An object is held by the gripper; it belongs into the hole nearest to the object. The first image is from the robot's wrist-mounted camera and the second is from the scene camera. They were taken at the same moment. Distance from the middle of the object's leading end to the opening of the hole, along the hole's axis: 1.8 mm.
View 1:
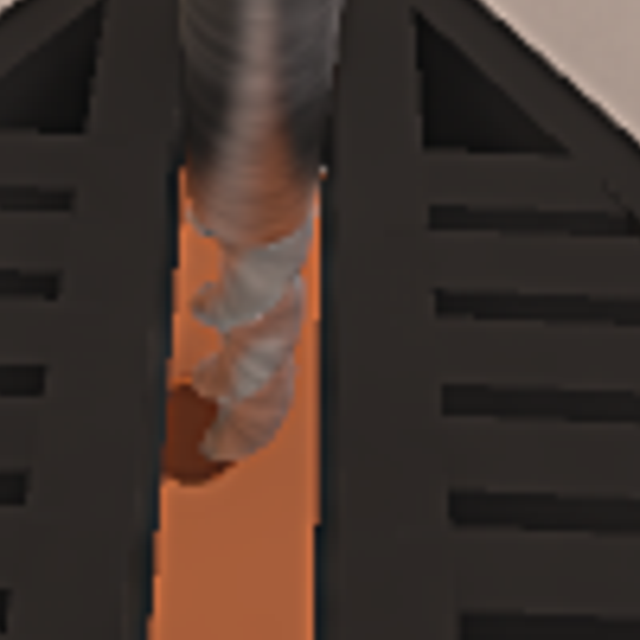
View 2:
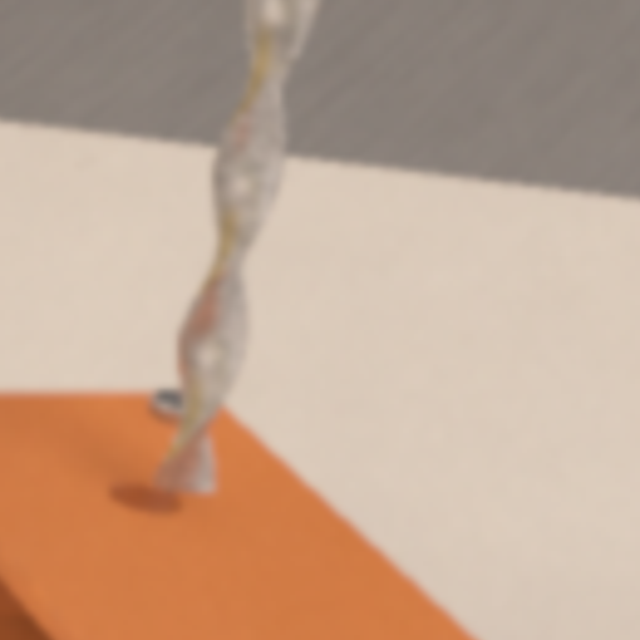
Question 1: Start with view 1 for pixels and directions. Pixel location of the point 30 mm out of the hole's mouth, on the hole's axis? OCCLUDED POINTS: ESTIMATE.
(209, 331)
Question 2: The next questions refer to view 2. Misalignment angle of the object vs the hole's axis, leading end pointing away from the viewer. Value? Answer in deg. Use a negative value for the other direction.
-6
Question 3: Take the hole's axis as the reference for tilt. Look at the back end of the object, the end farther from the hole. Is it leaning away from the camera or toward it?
Away
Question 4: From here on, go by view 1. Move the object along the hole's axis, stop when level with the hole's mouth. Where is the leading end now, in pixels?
(240, 429)
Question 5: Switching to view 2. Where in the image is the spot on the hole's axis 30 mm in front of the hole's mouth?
(224, 113)
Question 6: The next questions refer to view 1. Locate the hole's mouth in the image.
(191, 430)
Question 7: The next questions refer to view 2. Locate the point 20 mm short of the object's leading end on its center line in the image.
(236, 225)
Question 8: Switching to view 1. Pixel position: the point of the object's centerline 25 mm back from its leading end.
(247, 289)
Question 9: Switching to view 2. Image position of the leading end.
(182, 486)
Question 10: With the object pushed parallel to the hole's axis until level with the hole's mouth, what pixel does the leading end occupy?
(178, 508)
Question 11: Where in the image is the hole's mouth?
(146, 497)
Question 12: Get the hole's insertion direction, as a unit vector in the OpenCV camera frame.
[-0.13, 0.89, 0.44]
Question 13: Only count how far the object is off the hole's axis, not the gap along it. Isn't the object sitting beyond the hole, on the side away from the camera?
No
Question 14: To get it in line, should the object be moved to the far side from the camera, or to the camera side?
To the far side from the camera, 0.8 mm.
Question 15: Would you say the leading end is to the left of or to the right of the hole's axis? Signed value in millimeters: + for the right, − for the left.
2.4
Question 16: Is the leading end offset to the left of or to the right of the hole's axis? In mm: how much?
2.4 mm right
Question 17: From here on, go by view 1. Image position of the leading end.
(241, 425)
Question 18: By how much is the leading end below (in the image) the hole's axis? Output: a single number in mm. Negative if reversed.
0.0
